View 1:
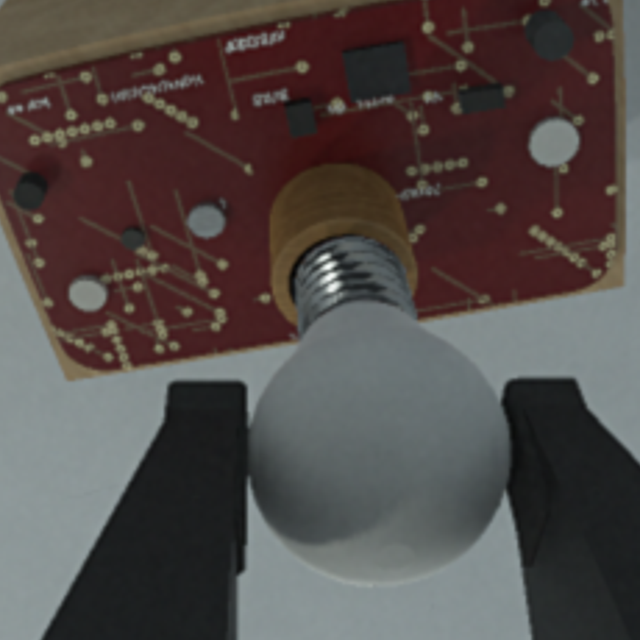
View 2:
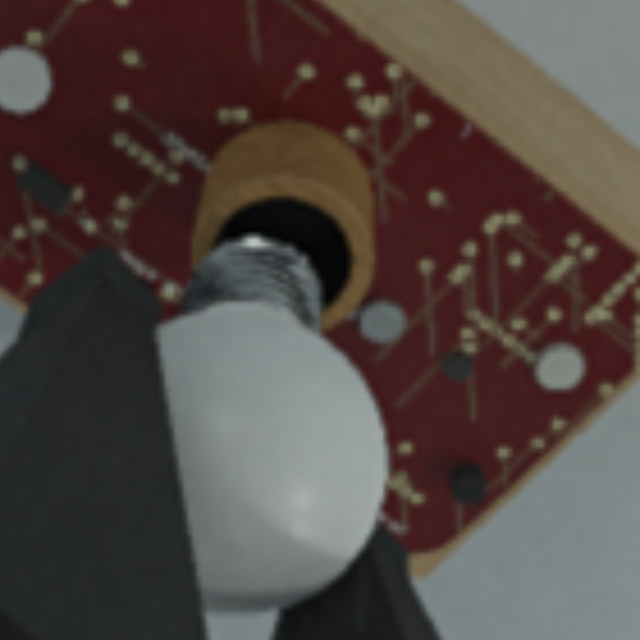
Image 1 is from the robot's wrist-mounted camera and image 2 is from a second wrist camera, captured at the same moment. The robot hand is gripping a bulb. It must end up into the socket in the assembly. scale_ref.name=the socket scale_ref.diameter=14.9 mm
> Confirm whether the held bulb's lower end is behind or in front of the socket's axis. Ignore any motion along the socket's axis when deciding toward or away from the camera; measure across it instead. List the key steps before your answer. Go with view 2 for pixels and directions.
View 2: leading end at (254,296), socket at (282,261)
View 1: leading end at (350,280), socket at (345,282)
Let g be the gap along the axis, d the offset away from view 2's camera, and s the offset to the right in view 2
s ≈ -2.4 mm
In view 2 it looks 3.9 mm out along the axis: 0.46 g + 0.89 d + 0.01 s = 3.9
In view 1 it looks -0.2 mm out along the axis: 0.58 g - 0.67 d + 0.47 s = -0.2
Solving: g = 4.2 mm, d = 2.2 mm
Answer: Behind
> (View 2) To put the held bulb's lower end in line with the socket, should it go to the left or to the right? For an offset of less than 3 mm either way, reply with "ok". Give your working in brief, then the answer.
Leading end at (254,296), socket at (282,261)
Gap along the axis ≈ 4.2 mm
Pushed straight in, it lands at (257,277)
Its miss has a component of 23.1 px to the left
Scale that way ≈ 9.63 px/mm
Offset = 23.1 / 9.63 = 2.4 mm
Answer: ok
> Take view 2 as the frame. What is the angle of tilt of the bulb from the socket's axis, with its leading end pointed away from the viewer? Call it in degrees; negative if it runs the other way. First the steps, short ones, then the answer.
Leading end at (254,296)
30 mm back along its center line: (232,462)
If it were straight, that would be at (234,464)
The difference has a component of 2.1 px toward the viewer
At about 9.64 px/mm, that's 2.1 / 9.64 = 0.2 mm
Its tail end leans asin(0.2 / 30) = 0° that way
Answer: 0
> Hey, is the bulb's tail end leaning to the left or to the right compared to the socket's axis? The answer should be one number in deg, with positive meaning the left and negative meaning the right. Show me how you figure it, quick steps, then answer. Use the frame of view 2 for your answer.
Leading end at (254,296)
30 mm back along its center line: (232,462)
If it were straight, that would be at (234,464)
The difference has a component of 2.5 px to the left
At about 11.8 px/mm, that's 2.5 / 11.8 = 0.2 mm
Its tail end leans asin(0.2 / 30) = 0° that way
Answer: 0
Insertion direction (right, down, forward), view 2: [0.01, -0.43, 0.90]
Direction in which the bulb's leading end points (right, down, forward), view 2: [0.01, -0.42, 0.91]
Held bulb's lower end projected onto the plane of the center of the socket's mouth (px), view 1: (347,261)
